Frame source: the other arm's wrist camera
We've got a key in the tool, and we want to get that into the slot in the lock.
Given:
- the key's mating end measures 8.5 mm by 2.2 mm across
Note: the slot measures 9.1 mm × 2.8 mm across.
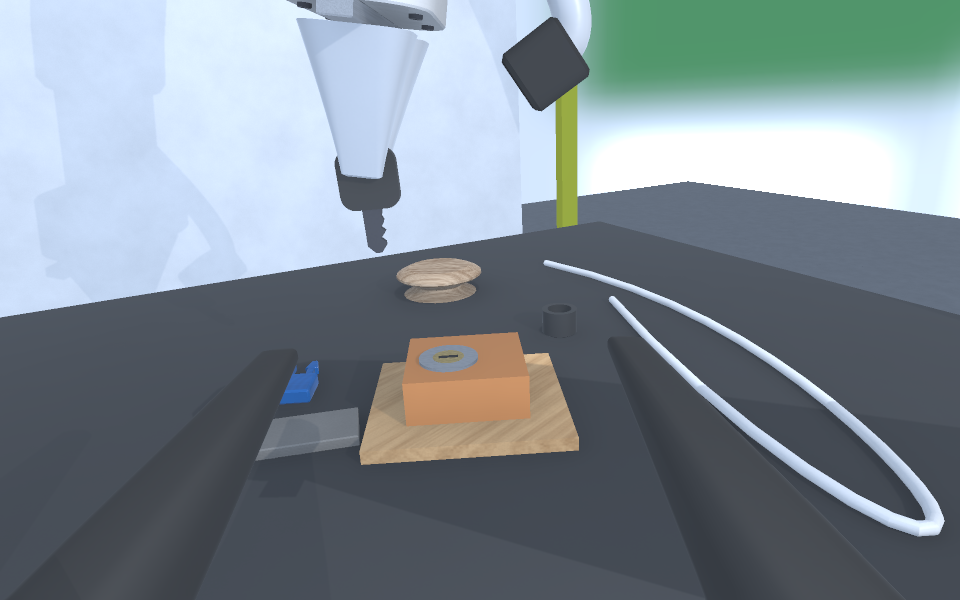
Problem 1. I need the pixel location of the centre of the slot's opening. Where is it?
[448, 356]
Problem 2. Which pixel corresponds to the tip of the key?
[379, 252]
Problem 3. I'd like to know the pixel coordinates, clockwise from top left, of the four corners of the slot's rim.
[438, 355], [458, 354], [458, 357], [438, 358]
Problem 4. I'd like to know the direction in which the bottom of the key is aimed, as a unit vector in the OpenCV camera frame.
[0.10, 0.94, 0.33]
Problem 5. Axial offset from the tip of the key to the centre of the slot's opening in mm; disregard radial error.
54.2 mm
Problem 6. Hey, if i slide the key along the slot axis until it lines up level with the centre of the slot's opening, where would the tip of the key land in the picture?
[392, 371]
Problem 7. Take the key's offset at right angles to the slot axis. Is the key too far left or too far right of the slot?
left
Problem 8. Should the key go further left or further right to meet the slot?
right
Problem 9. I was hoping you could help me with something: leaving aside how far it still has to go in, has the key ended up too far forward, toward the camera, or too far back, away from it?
forward
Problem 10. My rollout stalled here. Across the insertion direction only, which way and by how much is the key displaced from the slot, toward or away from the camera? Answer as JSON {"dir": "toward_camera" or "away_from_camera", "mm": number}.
{"dir": "toward_camera", "mm": 10.1}
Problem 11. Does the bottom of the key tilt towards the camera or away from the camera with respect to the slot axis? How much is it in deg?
1° away
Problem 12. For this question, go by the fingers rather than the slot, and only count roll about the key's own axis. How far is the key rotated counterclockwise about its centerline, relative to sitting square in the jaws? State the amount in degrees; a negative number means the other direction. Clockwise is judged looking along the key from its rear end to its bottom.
0
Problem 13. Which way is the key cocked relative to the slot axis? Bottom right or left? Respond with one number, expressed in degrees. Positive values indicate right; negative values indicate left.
3
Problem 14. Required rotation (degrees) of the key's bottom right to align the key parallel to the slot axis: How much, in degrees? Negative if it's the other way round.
-3
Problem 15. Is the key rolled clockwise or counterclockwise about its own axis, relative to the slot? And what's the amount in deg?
4° clockwise
